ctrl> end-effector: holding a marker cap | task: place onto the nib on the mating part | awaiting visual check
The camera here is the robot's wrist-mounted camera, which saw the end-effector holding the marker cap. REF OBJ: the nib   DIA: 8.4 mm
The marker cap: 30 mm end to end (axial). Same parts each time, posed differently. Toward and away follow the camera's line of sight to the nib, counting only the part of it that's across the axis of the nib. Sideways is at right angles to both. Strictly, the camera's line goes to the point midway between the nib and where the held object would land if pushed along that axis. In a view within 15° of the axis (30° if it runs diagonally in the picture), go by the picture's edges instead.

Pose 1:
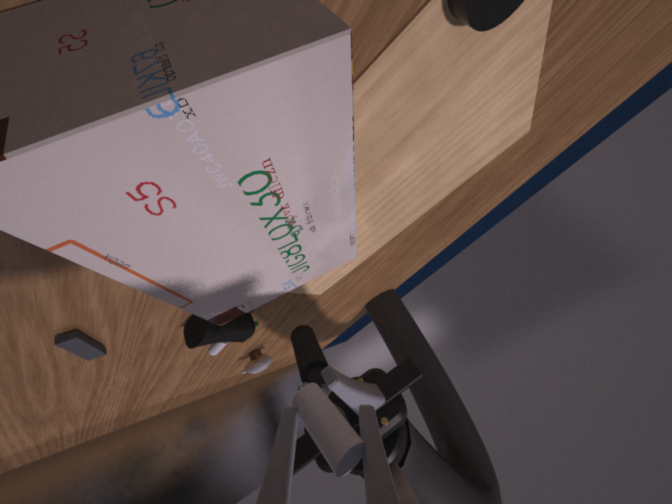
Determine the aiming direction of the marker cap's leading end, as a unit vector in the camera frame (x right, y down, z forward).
[-0.60, -0.32, 0.74]

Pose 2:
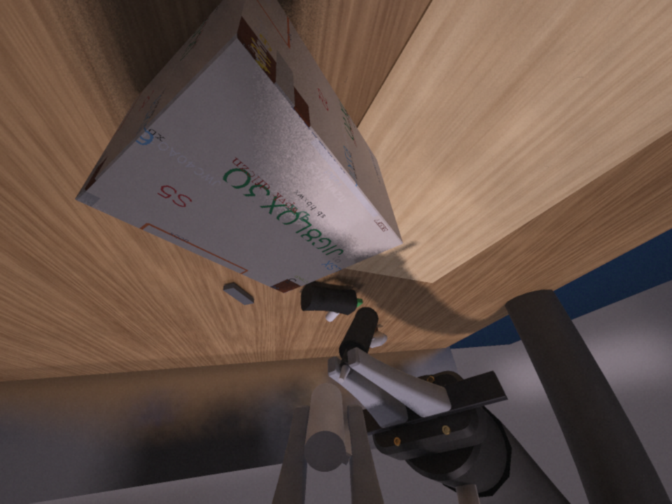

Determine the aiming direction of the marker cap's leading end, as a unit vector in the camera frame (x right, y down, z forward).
[-0.02, -0.01, 1.00]

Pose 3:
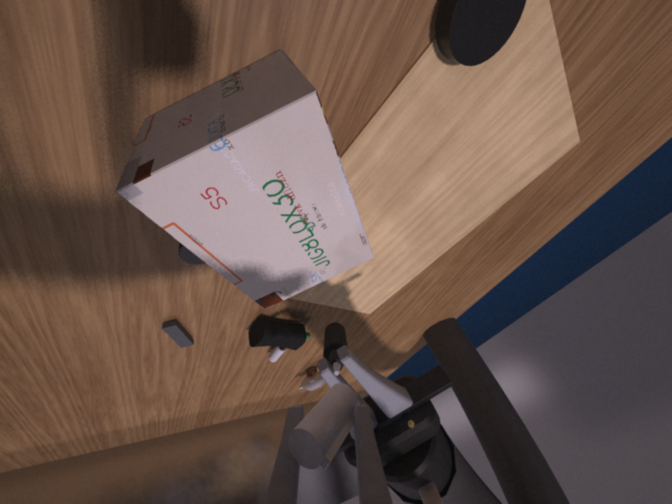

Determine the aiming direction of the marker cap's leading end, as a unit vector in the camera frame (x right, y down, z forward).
[0.45, -0.06, 0.89]

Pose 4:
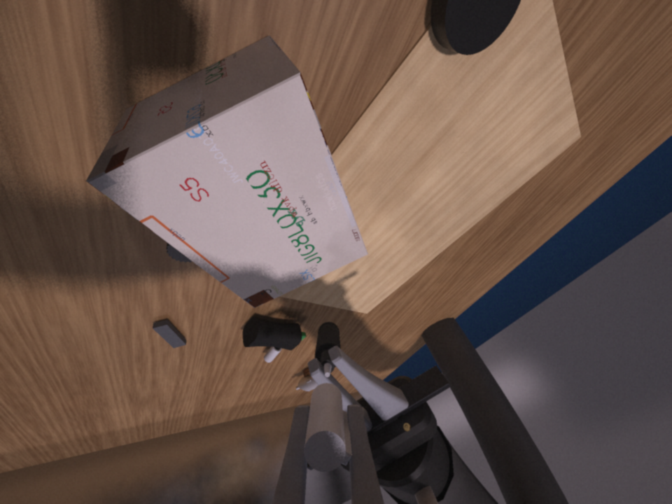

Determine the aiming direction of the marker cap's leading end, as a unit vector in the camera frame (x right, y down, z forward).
[-0.02, -0.01, 1.00]

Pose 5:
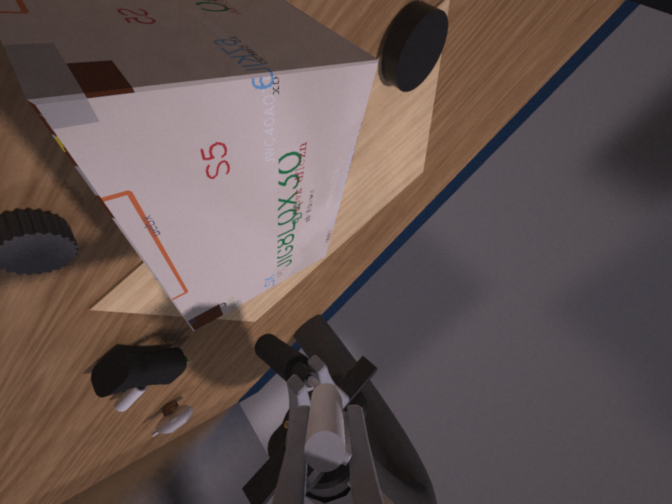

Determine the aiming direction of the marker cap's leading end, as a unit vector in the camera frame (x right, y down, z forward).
[-0.02, -0.01, 1.00]

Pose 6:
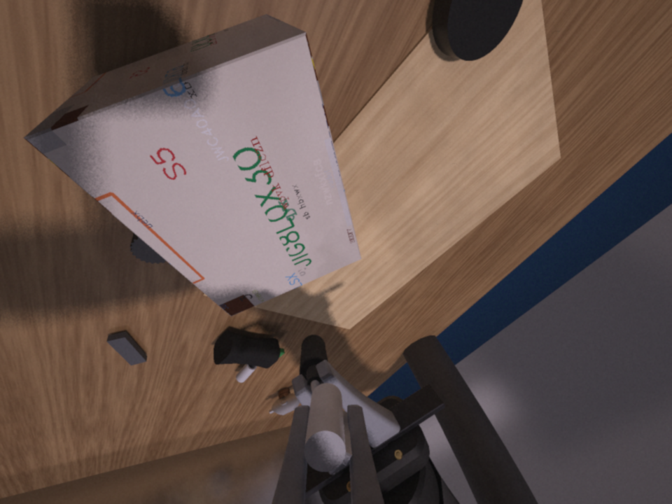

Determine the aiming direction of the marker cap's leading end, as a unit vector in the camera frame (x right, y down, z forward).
[-0.02, -0.01, 1.00]

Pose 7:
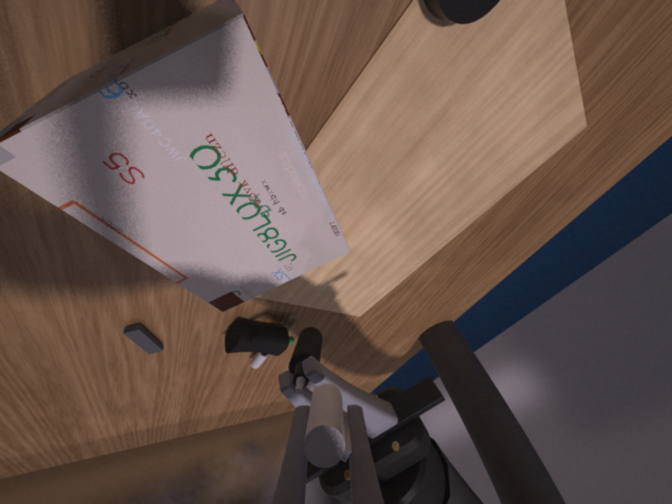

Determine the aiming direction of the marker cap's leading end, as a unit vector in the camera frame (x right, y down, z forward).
[-0.01, 0.05, 1.00]

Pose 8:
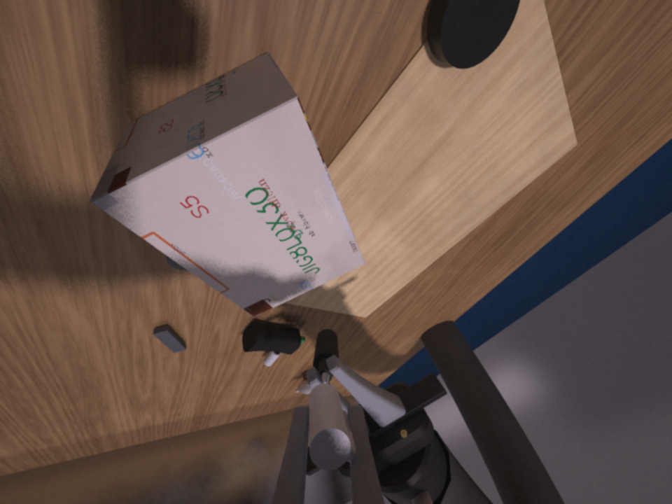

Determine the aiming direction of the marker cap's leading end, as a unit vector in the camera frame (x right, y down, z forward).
[-0.11, 0.01, 0.99]
